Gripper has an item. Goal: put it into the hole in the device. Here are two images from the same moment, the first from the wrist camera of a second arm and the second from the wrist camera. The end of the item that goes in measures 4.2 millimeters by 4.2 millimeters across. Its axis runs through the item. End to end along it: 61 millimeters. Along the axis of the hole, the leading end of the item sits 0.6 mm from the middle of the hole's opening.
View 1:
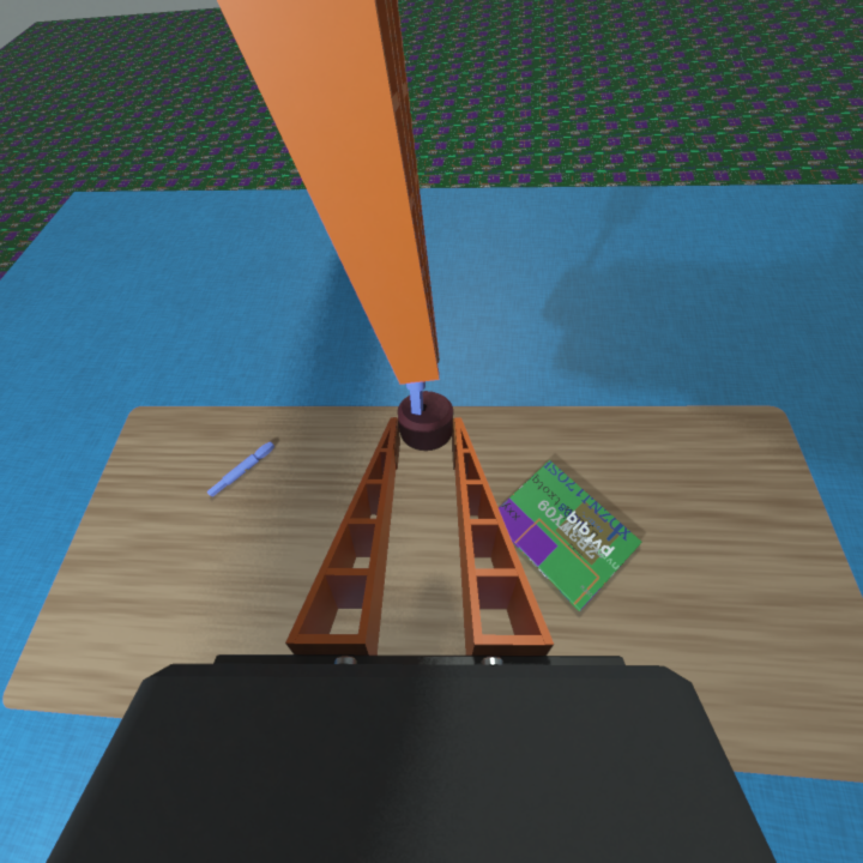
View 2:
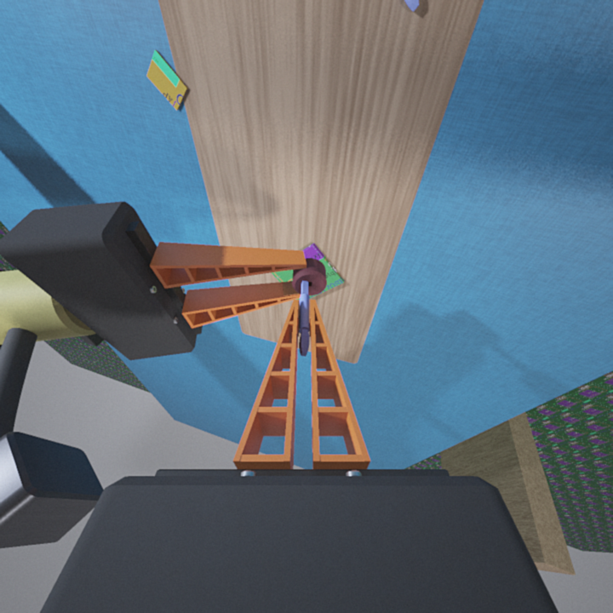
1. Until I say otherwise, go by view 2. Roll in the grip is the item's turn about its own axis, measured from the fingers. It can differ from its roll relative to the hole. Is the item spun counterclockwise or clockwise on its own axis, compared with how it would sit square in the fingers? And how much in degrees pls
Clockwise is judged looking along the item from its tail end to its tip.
Can't tell exactly from this view: somewhere between 40 deg clockwise and 2 deg counterclockwise. A closer look or another angle would help.
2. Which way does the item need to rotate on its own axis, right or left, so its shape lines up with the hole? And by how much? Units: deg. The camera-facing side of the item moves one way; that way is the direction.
Hard to tell from this view: probably between 14 deg left and 28 deg right. A closer look or another angle would help.
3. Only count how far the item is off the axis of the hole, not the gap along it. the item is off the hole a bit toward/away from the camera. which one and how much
toward, 2 mm
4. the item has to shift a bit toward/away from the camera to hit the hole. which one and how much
away, 2 mm
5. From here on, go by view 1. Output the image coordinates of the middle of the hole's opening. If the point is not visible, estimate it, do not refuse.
(421, 407)
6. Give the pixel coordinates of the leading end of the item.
(417, 411)
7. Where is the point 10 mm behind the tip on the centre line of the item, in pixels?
(416, 394)
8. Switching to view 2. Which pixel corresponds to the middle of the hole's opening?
(309, 284)
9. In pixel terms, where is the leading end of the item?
(304, 283)
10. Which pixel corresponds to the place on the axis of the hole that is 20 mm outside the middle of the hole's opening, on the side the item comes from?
(309, 303)
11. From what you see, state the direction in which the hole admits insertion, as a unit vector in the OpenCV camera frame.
[0.00, -0.76, 0.65]
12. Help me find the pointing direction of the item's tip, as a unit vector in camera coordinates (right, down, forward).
[0.00, -0.76, 0.65]
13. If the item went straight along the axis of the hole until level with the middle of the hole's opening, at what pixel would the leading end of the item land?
(304, 282)
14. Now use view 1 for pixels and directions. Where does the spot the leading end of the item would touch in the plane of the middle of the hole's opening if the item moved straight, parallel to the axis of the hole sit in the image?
(417, 412)
